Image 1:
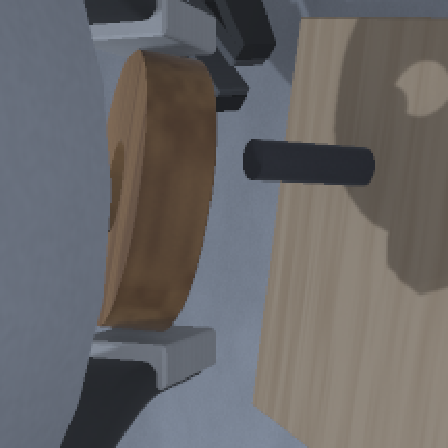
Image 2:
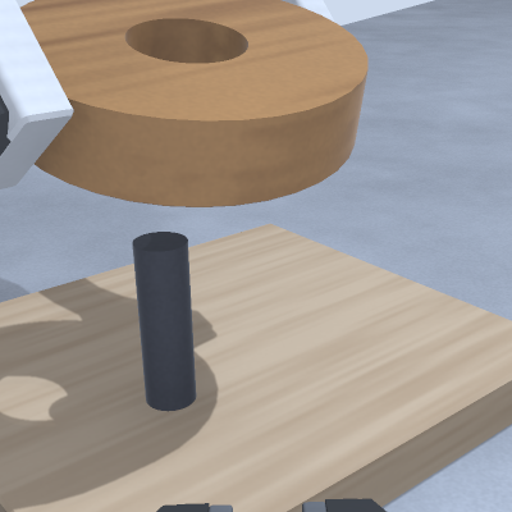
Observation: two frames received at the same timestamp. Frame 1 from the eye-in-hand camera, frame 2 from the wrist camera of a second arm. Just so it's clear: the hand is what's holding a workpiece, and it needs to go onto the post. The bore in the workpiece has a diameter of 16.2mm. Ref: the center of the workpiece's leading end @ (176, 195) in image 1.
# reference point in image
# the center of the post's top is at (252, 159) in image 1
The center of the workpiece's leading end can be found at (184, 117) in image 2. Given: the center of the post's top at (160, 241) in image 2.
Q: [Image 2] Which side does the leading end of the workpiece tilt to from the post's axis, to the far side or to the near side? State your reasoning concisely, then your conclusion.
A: If it were straight, the workpiece would be seen about 78° from end-on
It's seen about 65° from end-on
Its rear end leans 78 - 65 = 13° to the near side, so its leading end points to the far side
Answer: Far side
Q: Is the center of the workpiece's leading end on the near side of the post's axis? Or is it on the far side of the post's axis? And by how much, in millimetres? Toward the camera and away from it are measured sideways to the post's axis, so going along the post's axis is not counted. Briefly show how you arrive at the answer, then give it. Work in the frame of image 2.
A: Image 2: leading end at (184, 117), post at (160, 241)
Image 1: leading end at (176, 195), post at (252, 159)
Let g be the gap along the axis, d the offset away from image 2's camera, and s the offset to the right in image 2
s ≈ 4.5 mm
In image 2 it looks 17.1 mm out along the axis: 0.93 g + 0.36 d - 0.01 s = 17.1
In image 1 it looks 13.0 mm out along the axis: 0.86 g - 0.39 d + 0.32 s = 13.0
Solving: g = 16.1 mm, d = 5.9 mm
Answer: Far side, 5.9 mm
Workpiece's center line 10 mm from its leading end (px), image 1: (121, 187)
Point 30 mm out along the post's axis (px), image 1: (101, 149)
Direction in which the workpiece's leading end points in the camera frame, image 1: [0.94, 0.14, 0.30]
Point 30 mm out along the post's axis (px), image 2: (144, 18)
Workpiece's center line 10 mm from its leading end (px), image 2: (187, 48)
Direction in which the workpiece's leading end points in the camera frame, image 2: [-0.10, 0.79, 0.61]
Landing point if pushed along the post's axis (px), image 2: (190, 225)
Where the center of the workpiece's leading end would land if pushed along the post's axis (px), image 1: (254, 198)
